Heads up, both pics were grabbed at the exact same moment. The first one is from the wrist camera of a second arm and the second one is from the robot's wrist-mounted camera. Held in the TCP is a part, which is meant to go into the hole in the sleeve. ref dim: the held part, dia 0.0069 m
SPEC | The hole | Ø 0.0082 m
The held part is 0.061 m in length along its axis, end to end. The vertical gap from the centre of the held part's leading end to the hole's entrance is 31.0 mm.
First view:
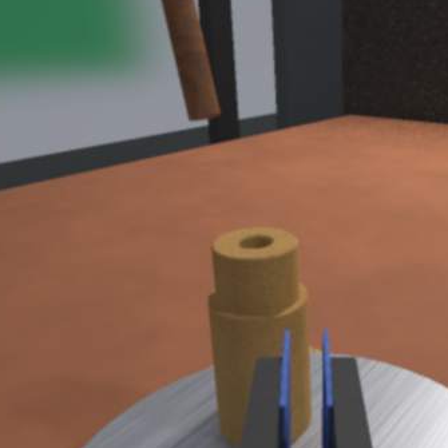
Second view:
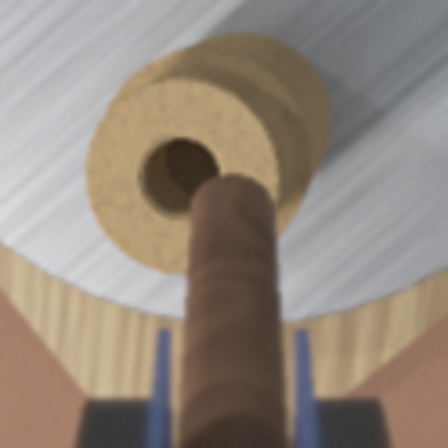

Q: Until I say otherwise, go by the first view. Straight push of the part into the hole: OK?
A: Not yet. Swing the part's back end 9 deg right and 16 deg toward the camera, pivoting on its tip. Move the part 9.3 mm right and 3.0 mm away from the camera. Then slide it straight in.
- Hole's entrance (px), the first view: (254, 241)
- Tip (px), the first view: (204, 117)
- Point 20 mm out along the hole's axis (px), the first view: (249, 160)
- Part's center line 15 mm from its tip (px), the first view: (188, 49)
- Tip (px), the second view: (233, 212)
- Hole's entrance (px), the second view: (181, 177)
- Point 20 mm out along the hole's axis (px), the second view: (144, 211)
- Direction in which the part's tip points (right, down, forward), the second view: [0.00, -0.31, 0.95]
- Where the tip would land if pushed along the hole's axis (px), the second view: (272, 157)
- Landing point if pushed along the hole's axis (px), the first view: (215, 249)
